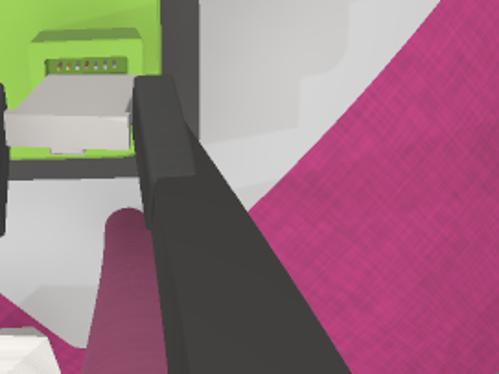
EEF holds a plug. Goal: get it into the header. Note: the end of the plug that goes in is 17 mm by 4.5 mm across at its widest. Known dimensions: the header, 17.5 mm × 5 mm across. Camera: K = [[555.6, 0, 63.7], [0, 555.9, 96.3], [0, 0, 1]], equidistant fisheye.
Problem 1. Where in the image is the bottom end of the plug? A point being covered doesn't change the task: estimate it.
(93, 86)
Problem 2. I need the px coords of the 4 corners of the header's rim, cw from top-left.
(44, 59), (127, 56), (128, 79), (45, 82)
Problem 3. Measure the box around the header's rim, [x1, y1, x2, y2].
[44, 56, 128, 82]
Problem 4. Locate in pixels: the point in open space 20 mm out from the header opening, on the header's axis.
(83, 89)
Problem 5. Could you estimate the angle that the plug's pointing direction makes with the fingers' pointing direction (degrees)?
27°
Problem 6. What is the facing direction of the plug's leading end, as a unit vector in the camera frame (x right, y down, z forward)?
[0.24, -0.31, 0.92]
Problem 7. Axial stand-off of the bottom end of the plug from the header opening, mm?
Can't tell exactly when looking along the axis: about 9 to 22 mm. A look from the side would settle it.
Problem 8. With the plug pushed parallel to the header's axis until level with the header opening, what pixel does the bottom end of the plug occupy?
(94, 68)
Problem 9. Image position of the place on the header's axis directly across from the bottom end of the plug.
(83, 86)
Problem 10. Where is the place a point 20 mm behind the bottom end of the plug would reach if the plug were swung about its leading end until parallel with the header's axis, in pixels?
(91, 115)
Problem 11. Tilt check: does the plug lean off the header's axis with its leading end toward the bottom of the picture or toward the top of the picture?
Up
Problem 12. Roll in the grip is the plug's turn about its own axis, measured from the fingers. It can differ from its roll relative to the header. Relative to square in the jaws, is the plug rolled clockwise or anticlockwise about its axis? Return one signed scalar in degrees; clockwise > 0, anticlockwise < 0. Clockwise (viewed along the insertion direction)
-1
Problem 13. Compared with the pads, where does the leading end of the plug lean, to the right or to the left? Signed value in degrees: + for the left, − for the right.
-14
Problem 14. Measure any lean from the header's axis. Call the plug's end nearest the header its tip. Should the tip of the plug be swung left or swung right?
It should be swung left.
